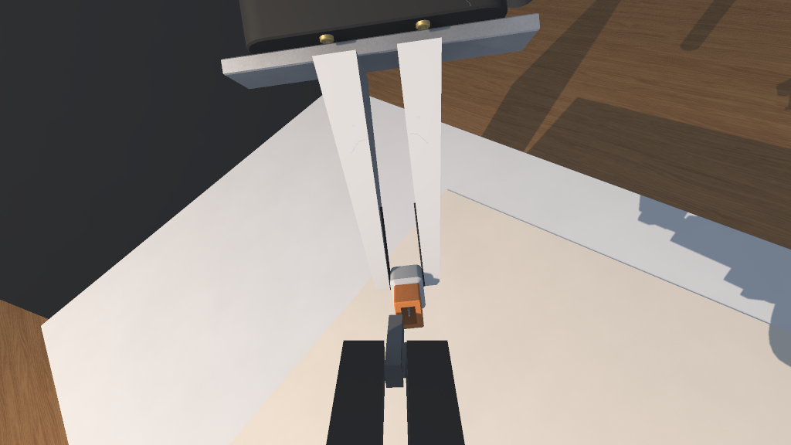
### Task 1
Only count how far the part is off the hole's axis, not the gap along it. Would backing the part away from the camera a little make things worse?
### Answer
Yes
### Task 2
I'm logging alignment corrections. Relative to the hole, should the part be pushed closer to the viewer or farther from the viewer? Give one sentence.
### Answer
It should be pushed closer to the viewer.
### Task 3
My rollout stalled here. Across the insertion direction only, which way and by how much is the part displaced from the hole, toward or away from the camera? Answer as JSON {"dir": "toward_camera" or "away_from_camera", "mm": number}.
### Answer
{"dir": "away_from_camera", "mm": 1.7}
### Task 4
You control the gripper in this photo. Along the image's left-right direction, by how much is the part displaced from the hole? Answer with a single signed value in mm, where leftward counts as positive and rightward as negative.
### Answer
+4.7 mm
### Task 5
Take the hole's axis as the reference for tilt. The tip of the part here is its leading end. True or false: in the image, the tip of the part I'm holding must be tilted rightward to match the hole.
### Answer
False
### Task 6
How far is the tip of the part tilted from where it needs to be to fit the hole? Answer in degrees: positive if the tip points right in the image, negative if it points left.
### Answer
+2°
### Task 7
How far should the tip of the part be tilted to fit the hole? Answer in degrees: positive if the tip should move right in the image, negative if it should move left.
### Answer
-2°
